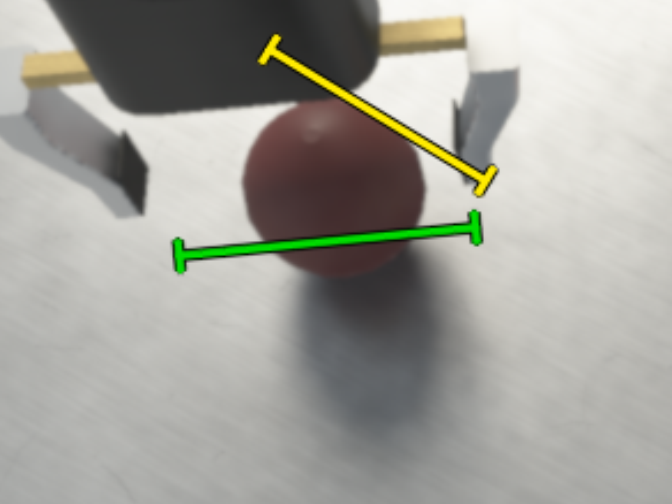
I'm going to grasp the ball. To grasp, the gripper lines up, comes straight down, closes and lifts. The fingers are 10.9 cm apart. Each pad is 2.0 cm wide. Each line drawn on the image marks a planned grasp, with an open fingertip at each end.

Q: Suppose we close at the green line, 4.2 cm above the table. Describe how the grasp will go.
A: It slips out as the fingers close.
